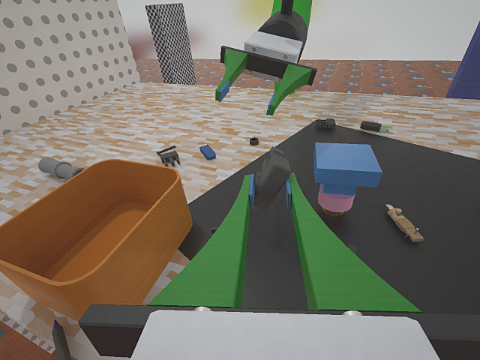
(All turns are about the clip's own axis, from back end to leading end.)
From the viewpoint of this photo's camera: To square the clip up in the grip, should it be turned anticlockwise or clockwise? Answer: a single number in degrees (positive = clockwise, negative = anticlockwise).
-31
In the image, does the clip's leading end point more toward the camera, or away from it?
Away
